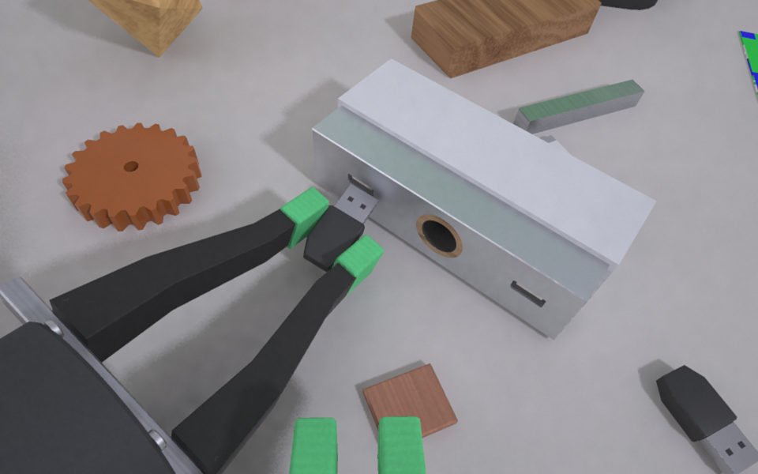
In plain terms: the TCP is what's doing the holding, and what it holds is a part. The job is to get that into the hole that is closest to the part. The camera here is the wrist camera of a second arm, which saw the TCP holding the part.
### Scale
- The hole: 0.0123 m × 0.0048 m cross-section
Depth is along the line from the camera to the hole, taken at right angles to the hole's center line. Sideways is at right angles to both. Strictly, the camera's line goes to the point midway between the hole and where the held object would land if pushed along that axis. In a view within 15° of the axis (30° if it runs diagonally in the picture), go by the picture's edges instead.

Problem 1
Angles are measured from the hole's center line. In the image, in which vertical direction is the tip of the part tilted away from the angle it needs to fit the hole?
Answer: Up
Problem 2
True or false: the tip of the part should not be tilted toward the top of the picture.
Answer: True
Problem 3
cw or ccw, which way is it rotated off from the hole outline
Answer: cw
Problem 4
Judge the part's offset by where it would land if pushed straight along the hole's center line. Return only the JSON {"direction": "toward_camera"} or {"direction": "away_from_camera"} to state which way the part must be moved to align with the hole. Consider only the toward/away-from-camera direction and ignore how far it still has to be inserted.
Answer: {"direction": "away_from_camera"}
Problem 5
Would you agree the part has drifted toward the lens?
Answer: Yes
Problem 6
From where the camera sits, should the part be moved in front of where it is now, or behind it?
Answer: behind
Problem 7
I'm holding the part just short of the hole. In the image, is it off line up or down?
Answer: down
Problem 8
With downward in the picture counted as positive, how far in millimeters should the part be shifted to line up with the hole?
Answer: -3.2 mm
